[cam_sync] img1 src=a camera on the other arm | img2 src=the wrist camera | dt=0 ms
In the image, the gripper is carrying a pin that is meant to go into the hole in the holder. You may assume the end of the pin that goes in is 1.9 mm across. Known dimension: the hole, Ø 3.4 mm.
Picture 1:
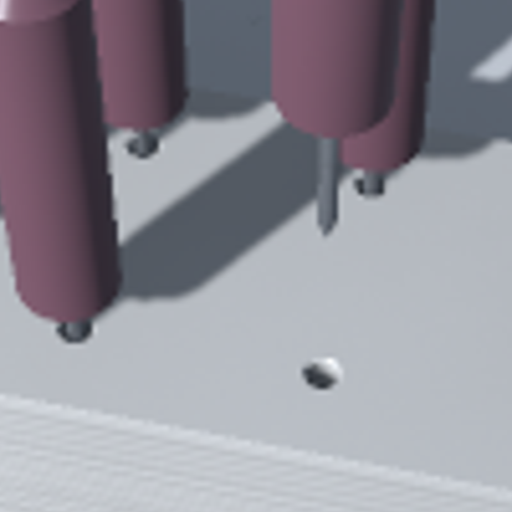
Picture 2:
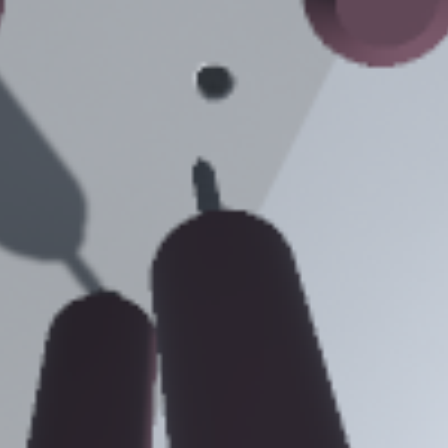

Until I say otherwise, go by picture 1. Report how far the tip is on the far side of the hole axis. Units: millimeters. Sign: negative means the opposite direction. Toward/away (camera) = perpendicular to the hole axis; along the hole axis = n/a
1
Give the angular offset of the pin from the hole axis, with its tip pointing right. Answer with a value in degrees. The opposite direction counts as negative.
-1
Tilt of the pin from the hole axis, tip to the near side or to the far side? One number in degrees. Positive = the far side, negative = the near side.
4
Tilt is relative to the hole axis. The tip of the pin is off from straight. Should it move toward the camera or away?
toward
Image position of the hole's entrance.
x=322, y=373
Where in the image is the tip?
x=326, y=236
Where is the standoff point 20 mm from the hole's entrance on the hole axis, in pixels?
x=325, y=251
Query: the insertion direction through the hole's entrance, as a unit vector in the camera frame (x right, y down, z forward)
[-0.03, 0.62, 0.78]
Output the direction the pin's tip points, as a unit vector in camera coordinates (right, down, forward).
[-0.04, 0.56, 0.83]
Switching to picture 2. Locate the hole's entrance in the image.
x=213, y=81
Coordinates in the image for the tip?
x=200, y=159
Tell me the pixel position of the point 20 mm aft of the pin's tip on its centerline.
x=220, y=262
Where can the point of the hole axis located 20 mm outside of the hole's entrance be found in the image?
x=214, y=159
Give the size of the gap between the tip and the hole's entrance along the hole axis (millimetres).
21
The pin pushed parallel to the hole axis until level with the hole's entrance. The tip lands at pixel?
x=200, y=78
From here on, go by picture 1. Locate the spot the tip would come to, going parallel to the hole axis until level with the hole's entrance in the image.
x=323, y=362
